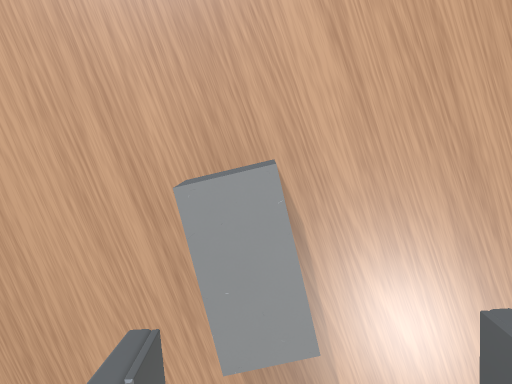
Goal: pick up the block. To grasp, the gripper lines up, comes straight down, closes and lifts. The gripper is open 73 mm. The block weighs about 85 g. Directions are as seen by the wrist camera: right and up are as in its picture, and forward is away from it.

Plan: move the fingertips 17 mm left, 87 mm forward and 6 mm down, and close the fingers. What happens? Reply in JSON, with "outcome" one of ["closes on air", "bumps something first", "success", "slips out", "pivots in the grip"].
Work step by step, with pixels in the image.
Open fingertips: [169, 298] and [333, 288]
Their height above the table: 13 mm
Way in: clear.
The fingers overlap it by 15 mm from their tips.
Width at the pads: 44 mm
Once gripped, the pads press on it about 5° from head-on.
Weight: about 85 g
Center of mass: [249, 263], 14 mm horizontally from the middle of where it's gripped
The pads can hold that.
Answer: {"outcome": "success"}
